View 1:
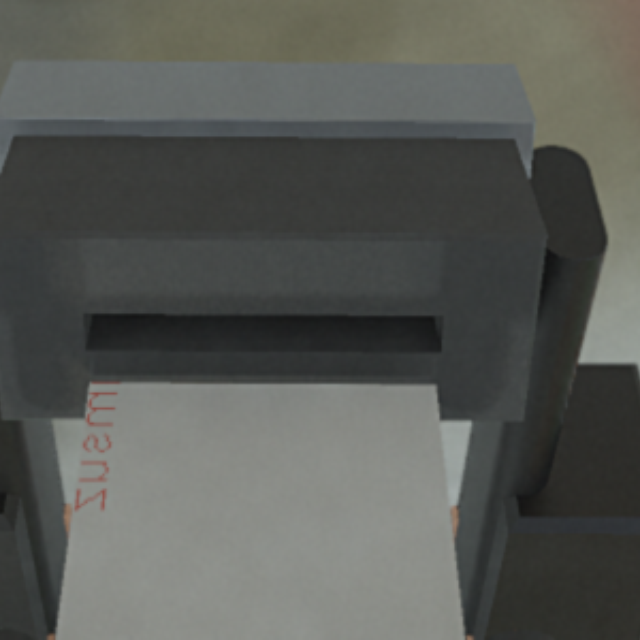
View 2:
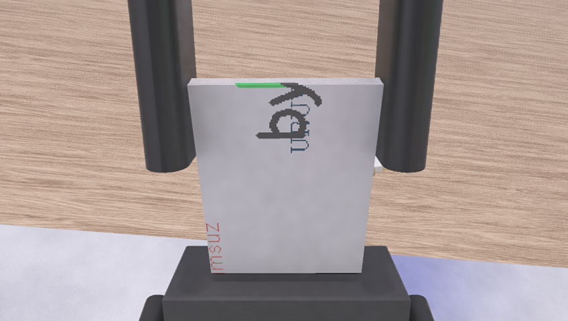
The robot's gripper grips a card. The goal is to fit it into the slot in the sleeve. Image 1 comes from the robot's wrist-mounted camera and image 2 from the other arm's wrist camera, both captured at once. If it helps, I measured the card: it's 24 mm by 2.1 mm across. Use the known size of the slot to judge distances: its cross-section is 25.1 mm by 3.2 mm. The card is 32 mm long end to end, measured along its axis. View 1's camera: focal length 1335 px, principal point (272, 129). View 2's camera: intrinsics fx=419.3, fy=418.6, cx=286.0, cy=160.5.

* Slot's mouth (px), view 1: (263, 333)
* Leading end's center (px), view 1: (262, 391)
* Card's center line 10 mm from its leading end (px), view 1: (261, 515)
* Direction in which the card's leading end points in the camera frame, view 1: [0.00, -0.65, 0.76]
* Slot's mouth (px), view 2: (286, 268)
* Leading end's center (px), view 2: (286, 269)
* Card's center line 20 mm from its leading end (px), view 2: (285, 163)
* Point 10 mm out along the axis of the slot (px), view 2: (286, 215)
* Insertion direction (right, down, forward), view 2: [0.00, 0.95, 0.31]
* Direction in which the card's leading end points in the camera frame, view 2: [0.00, 0.86, 0.50]
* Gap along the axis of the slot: 2 mm
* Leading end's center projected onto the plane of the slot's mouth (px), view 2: (286, 280)
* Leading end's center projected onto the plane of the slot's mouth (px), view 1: (262, 372)
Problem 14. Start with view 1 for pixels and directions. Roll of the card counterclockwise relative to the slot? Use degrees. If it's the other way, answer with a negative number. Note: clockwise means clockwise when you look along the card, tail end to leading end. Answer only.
0
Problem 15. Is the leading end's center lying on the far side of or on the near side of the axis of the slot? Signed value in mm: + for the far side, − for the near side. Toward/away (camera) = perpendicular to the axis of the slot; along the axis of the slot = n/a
3
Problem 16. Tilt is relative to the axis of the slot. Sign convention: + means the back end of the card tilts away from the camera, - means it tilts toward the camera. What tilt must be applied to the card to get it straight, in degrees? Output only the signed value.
-12
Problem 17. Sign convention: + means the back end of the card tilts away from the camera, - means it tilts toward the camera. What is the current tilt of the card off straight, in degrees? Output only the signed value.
+12
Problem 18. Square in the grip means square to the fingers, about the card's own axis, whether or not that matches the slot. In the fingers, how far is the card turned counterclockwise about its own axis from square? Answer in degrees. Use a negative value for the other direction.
0
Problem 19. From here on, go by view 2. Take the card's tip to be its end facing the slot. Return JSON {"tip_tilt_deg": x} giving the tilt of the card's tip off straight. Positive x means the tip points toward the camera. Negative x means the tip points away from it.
{"tip_tilt_deg": -12}
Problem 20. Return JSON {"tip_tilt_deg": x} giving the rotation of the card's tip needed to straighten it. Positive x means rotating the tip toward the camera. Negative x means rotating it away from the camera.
{"tip_tilt_deg": 12}
